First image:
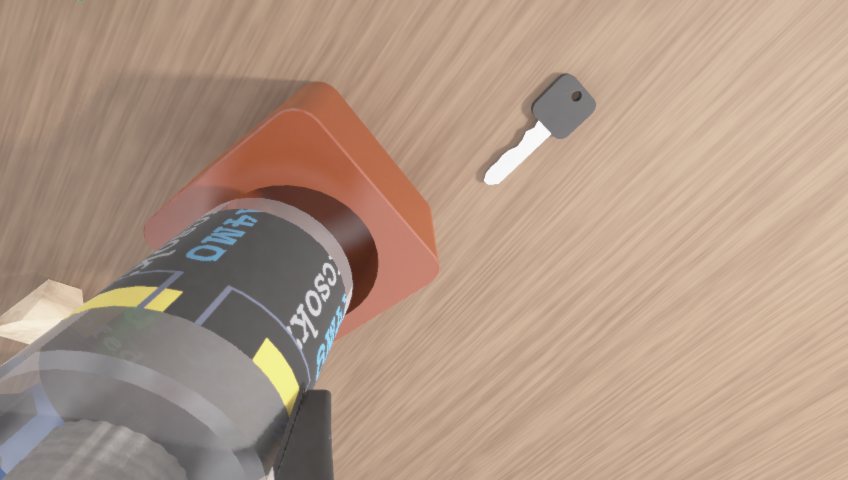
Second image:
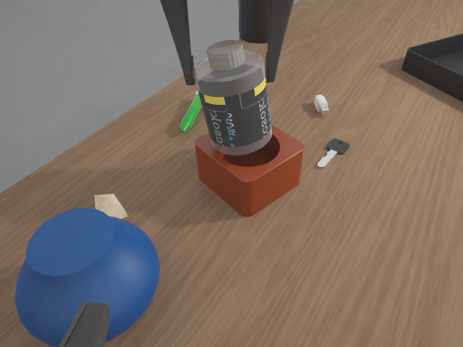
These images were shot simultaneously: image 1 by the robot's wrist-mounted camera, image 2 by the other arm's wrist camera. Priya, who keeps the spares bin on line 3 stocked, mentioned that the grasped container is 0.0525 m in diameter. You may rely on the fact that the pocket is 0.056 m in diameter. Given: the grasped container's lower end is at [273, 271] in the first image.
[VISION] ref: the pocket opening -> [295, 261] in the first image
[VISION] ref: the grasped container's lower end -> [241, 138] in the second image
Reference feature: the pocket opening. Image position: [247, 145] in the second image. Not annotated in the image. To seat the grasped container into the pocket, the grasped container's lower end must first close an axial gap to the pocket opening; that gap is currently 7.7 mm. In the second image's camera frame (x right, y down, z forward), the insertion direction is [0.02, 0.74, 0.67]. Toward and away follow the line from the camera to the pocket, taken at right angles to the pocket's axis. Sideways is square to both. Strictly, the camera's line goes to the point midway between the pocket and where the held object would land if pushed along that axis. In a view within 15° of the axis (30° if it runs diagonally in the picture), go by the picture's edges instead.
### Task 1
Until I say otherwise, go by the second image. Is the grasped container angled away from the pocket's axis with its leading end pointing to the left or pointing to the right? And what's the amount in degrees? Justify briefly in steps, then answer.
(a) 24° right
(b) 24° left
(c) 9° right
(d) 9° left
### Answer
Leading end at [241, 138]
50 mm back along its center line: [231, 84]
If it were straight, that would be at [241, 84]
The difference has a component of 9.8 px to the left
At about 1.31 px/mm, that's 9.8 / 1.31 = 7.5 mm
Its tail end leans asin(7.5 / 50) = 9° that way, so its leading end points to the right
Answer: c
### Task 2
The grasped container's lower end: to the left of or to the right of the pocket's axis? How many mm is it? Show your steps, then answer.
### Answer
Leading end at [241, 138], pocket at [247, 145]
Gap along the axis ≈ 7.7 mm
Pushed straight in, it lands at [241, 145]
Its miss has a component of 6.0 px to the left
Scale that way ≈ 1.15 px/mm
Offset = 6.0 / 1.15 = 5.2 mm
Answer: left, 5.2 mm
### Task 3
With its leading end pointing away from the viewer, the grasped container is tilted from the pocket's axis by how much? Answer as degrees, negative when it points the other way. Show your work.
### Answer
Leading end at [241, 138]
50 mm back along its center line: [231, 84]
If it were straight, that would be at [241, 84]
The difference has a component of 1.0 px away from the viewer
At about 0.63 px/mm, that's 1.0 / 0.63 = 1.6 mm
Its tail end leans asin(1.6 / 50) = 2° that way, so its leading end points toward the viewer
Answer: -2
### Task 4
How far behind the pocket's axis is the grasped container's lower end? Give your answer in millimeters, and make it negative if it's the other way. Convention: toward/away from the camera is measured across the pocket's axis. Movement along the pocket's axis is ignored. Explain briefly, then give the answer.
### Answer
The second image: leading end at [241, 138], pocket at [247, 145]
The first image: leading end at [273, 271], pocket at [295, 261]
Let g be the gap along the axis, d the offset away from the second image's camera, and s the offset to the right in the second image
s ≈ -5.2 mm
In the second image it looks 6.6 mm out along the axis: 0.79 g + 0.61 d + 0.01 s = 6.6
In the first image it looks 5.1 mm out along the axis: 0.58 g - 0.77 d - 0.27 s = 5.1
Solving: g = 7.7 mm, d = 1.0 mm
Answer: 1.0
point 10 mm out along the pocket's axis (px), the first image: [288, 279]
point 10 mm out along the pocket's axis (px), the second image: [247, 136]
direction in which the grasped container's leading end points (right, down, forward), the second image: [0.17, 0.75, 0.63]
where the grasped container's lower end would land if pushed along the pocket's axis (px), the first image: [279, 258]
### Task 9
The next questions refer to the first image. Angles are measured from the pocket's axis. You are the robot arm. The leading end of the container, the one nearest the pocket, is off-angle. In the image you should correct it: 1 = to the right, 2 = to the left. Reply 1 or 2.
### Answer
2
